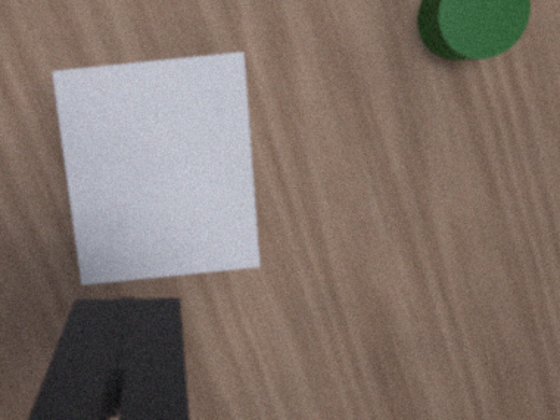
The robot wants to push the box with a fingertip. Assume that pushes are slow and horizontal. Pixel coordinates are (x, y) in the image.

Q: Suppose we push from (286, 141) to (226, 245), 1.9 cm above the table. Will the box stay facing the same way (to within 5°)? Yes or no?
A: No
